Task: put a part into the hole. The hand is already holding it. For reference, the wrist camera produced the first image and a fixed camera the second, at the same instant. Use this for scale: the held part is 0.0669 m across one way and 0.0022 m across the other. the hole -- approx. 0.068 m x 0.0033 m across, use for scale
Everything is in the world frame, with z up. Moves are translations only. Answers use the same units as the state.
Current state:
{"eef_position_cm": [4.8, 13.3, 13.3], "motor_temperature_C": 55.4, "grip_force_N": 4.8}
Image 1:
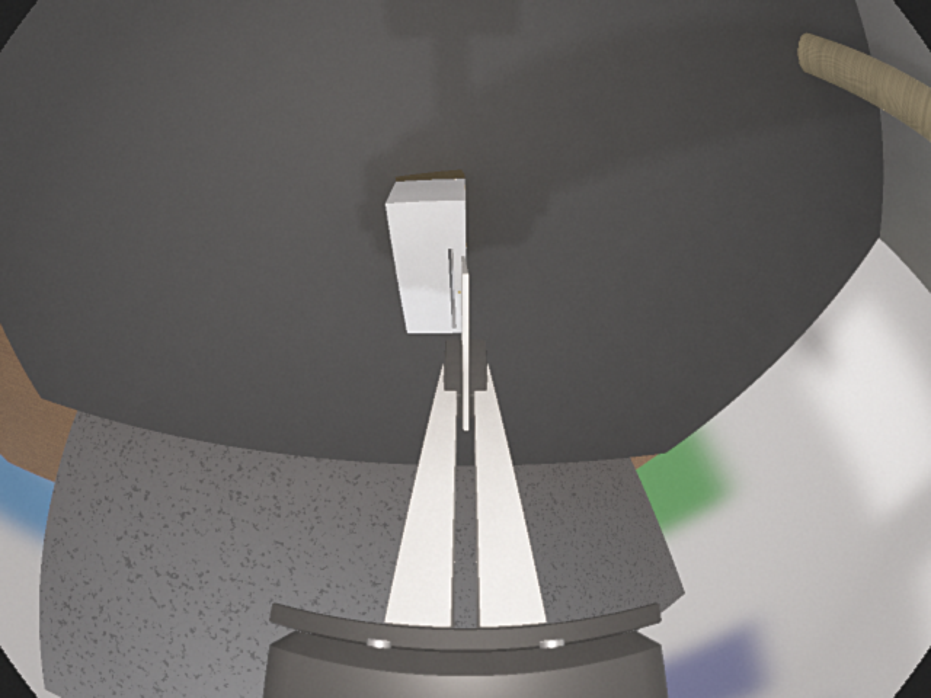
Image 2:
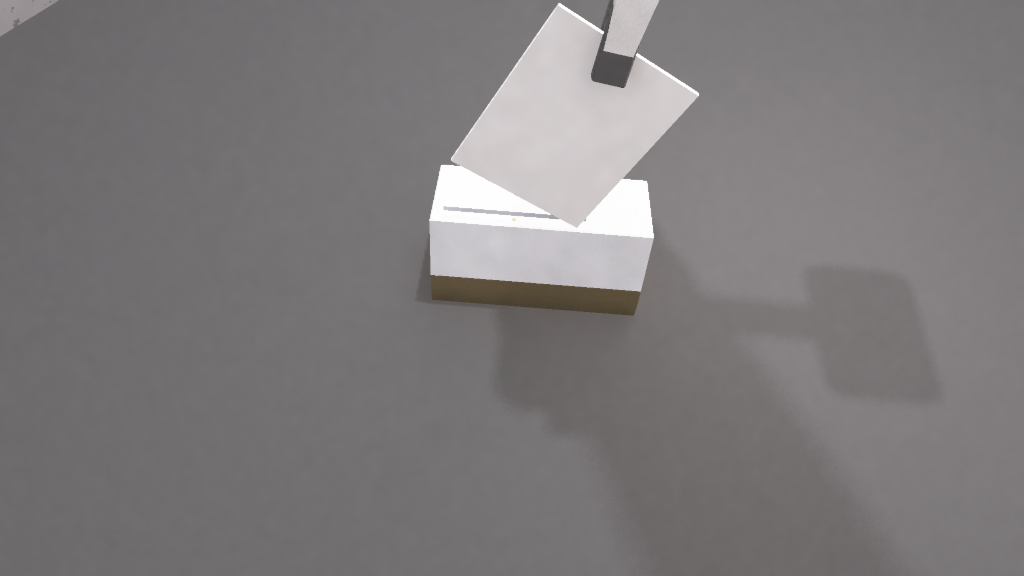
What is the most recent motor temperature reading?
55.4 C

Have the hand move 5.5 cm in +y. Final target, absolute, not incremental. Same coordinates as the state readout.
[4.8, 18.8, 13.3]
